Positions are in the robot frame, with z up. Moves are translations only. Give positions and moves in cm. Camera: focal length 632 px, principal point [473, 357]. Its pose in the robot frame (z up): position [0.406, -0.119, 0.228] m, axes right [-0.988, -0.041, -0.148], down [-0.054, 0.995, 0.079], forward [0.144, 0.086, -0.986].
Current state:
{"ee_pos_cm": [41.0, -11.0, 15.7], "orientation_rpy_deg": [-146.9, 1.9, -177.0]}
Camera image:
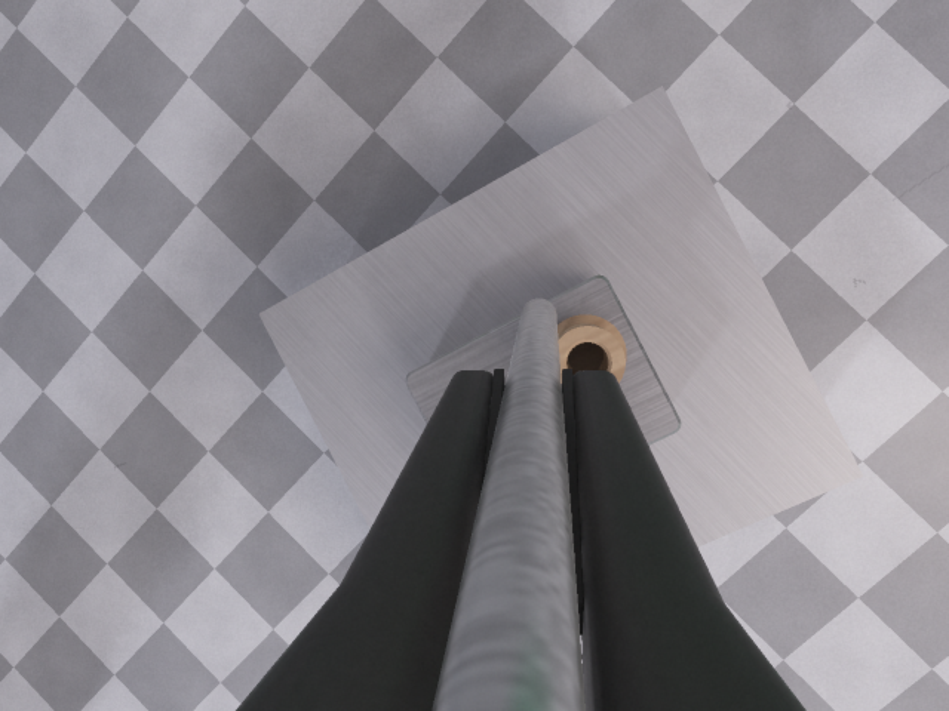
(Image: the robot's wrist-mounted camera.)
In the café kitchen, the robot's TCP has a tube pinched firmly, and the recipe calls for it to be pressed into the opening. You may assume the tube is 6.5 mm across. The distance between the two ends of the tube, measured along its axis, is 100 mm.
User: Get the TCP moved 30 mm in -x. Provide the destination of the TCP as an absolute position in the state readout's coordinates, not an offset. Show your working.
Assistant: Now at [41.0, -11.0, 15.7]
Move by [-3.0, 0.0, 0.0]
x: 41.0 - 3.0 = 38.0
y: -11.0 + 0.0 = -11.0
z: 15.7 + 0.0 = 15.7
=> [38.0, -11.0, 15.7]
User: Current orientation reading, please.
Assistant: [-146.9, 1.9, -177.0]
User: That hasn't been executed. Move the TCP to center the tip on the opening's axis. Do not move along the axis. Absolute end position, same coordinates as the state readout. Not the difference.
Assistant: [40.0, -10.1, 15.7]
